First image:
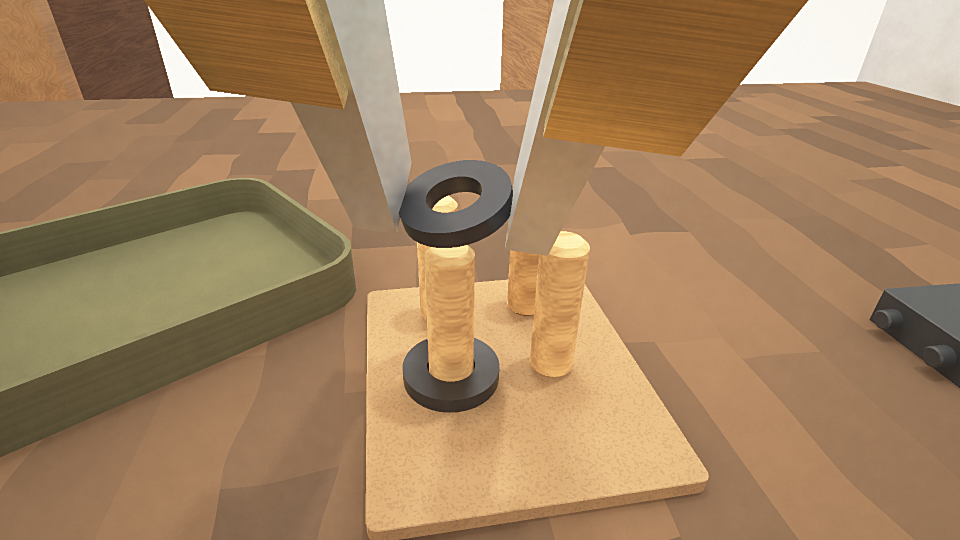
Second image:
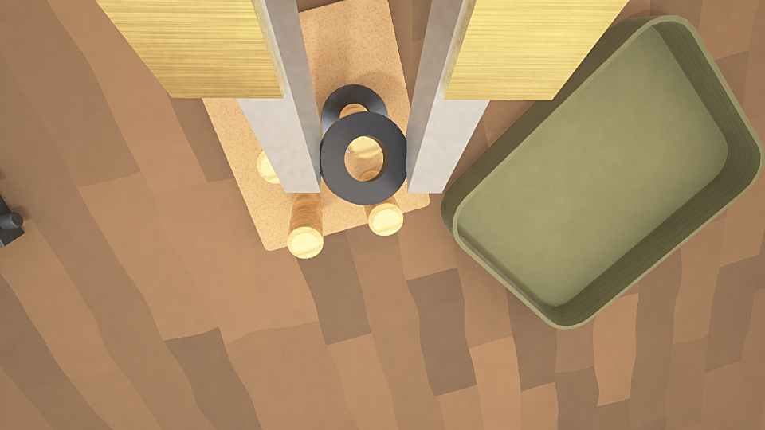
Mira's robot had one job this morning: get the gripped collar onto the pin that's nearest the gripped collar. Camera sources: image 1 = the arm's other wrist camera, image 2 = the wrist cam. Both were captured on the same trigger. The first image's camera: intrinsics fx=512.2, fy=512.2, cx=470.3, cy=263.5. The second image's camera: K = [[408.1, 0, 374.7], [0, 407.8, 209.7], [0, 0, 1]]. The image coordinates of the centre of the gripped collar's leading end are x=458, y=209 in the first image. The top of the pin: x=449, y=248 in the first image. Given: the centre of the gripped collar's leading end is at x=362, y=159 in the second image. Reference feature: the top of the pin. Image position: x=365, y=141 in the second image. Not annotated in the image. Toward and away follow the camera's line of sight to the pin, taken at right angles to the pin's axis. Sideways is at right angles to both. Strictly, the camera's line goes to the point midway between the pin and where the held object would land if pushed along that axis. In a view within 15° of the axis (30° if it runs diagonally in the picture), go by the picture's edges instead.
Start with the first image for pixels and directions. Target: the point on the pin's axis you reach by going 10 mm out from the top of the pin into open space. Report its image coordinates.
x=449, y=217

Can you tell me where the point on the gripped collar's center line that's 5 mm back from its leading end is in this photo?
x=454, y=195

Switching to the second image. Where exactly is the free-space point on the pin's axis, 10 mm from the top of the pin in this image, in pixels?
x=368, y=148

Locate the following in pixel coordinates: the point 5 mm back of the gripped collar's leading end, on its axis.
x=366, y=159

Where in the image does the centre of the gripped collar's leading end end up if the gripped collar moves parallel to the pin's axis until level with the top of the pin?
x=359, y=151

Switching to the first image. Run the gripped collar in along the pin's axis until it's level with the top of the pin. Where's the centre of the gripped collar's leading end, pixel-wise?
x=458, y=242

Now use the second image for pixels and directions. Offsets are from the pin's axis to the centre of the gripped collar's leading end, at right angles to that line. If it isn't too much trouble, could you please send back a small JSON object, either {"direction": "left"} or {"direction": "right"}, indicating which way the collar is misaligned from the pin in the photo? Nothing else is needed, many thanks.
{"direction": "left"}

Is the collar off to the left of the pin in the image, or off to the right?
It's off to the left.

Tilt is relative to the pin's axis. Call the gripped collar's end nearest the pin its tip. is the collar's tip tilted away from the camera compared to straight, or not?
yes

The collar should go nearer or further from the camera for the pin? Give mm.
Nearer, 2.7 mm.

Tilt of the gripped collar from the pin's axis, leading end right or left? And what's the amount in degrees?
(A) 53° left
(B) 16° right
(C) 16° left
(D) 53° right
C

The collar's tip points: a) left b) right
a

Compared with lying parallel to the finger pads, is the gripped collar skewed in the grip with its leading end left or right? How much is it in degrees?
left, 17°
